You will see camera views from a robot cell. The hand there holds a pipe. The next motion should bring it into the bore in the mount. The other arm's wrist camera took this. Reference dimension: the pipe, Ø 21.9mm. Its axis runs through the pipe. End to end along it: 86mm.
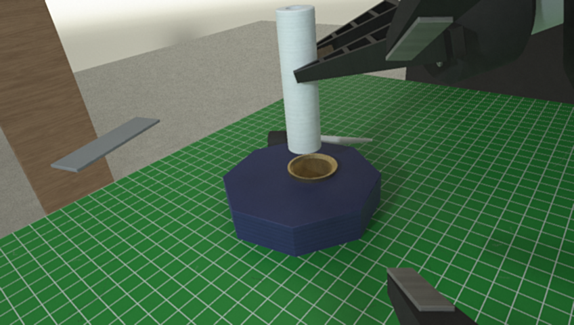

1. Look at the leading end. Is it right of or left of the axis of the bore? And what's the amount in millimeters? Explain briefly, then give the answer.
Leading end at (304, 146), bore at (312, 165)
Gap along the axis ≈ 14.2 mm
Pushed straight in, it lands at (306, 164)
Its miss has a component of 6.2 px left
Scale that way ≈ 1.46 px/mm
Offset = 6.2 / 1.46 = 4.2 mm
Answer: left, 4.2 mm
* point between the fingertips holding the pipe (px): (293, 70)
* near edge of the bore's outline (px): (313, 176)
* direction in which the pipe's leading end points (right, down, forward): [0.09, 0.86, 0.50]
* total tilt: 0°
